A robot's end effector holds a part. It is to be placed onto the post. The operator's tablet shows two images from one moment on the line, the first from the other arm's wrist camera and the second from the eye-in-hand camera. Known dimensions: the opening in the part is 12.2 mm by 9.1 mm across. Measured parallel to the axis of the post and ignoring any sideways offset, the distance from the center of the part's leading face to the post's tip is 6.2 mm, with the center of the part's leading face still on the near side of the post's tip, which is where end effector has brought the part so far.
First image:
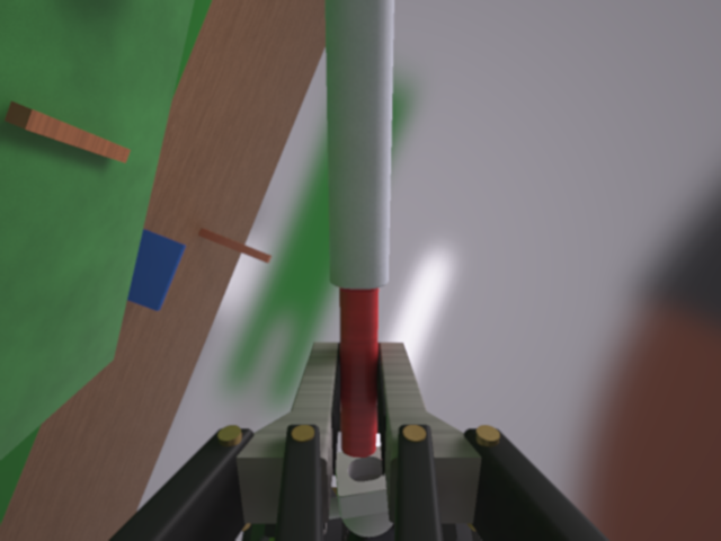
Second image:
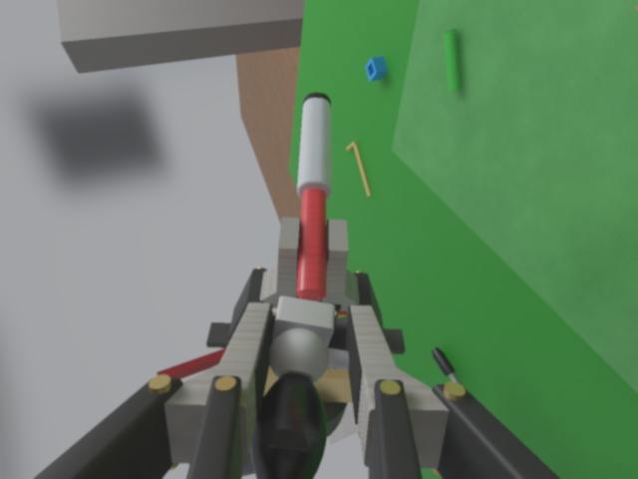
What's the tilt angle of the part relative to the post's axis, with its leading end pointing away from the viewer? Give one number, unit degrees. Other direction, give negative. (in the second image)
9
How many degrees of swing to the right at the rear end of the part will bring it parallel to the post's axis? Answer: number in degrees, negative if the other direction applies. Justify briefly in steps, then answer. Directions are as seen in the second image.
Leading end at (304,313)
50 mm back along its center line: (284,471)
If it were straight, that would be at (297,476)
The difference has a component of 13.0 px to the left
At about 3.65 px/mm, that's 13.0 / 3.65 = 3.6 mm
Its rear end leans asin(3.6 / 50) = 4° that way, so its leading end points to the right
Answer: 4
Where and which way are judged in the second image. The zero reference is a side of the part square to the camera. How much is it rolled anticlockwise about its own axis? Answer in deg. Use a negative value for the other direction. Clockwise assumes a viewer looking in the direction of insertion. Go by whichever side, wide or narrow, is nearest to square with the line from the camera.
-4
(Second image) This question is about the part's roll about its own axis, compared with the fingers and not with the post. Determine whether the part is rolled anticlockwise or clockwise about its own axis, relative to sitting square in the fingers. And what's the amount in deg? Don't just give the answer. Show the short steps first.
Across its leading end, its midline runs from (277,308) to (331,317)
Square in the fingers, that would run from (277,310) to (331,315)
So it's rolled about 8° clockwise
Answer: 8° clockwise
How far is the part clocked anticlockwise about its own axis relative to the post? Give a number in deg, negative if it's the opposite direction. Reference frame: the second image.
-8
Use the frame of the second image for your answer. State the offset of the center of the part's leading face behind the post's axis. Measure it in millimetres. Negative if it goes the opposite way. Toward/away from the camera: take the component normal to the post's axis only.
0.2
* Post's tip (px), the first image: (358,452)
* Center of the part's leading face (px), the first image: (366,468)
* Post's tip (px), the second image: (311,298)
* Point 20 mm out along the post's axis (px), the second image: (310,350)
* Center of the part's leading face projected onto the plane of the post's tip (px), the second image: (305,298)
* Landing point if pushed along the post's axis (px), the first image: (366,452)
